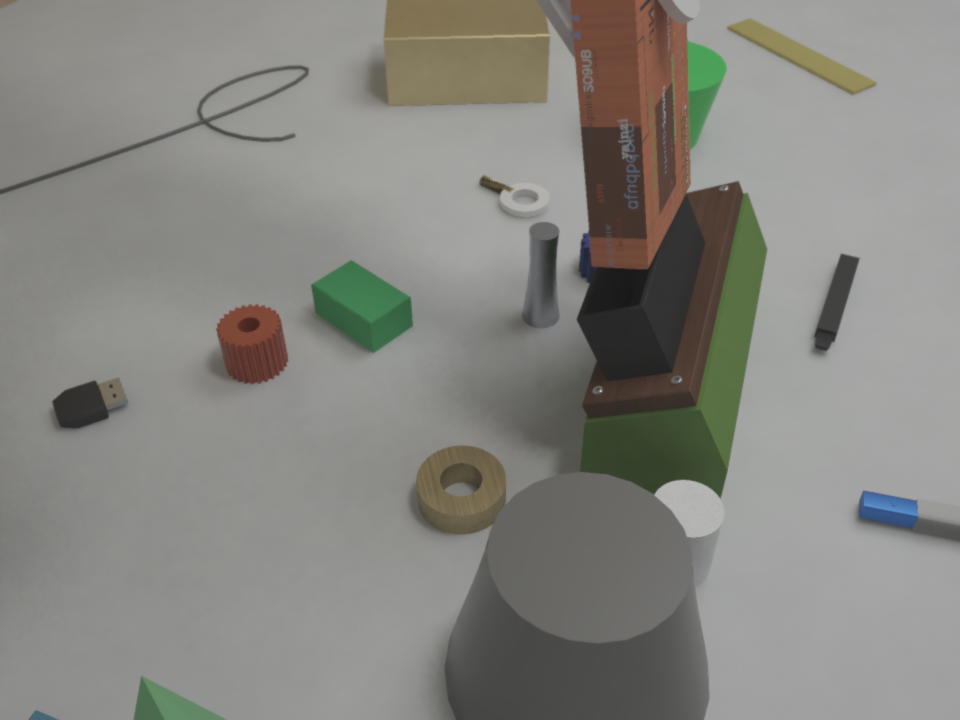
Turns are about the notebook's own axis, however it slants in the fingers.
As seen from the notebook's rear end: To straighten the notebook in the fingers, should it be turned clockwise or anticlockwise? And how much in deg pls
clockwise, 6 degrees
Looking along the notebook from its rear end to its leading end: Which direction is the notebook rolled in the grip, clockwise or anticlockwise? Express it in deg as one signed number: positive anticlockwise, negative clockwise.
6
